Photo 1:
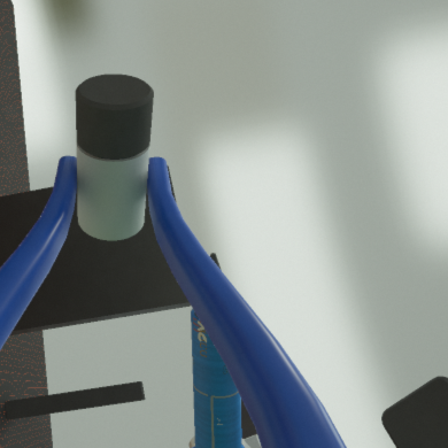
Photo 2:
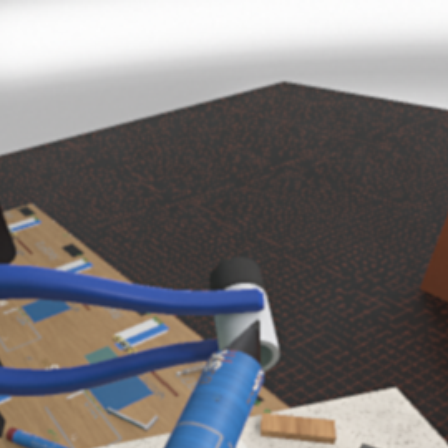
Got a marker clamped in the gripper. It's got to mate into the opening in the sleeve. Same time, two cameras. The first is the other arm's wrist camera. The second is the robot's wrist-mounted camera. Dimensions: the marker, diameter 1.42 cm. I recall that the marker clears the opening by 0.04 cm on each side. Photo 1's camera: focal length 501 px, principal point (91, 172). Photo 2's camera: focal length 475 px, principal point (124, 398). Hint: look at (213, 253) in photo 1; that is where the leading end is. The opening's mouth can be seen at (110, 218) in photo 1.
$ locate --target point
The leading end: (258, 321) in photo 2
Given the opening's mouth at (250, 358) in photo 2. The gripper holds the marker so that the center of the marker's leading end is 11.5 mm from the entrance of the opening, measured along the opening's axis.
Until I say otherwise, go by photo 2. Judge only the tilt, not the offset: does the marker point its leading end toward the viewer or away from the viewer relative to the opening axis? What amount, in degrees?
away, 10°

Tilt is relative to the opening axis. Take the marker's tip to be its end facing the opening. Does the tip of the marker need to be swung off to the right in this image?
No.

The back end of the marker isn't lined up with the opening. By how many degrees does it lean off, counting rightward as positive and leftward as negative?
-25°

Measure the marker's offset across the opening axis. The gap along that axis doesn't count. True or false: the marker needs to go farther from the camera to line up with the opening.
True

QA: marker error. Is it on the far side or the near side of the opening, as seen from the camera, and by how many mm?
Near side, 30.0 mm
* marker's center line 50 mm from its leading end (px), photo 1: (217, 409)
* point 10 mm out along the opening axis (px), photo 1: (110, 244)
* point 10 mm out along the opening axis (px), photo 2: (254, 383)
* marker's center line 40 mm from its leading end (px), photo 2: (203, 439)
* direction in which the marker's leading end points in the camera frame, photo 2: [0.44, -0.74, 0.51]
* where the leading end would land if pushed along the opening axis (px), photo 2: (251, 291)
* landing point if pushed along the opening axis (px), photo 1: (218, 223)

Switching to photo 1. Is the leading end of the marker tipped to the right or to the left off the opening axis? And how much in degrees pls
left, 8°
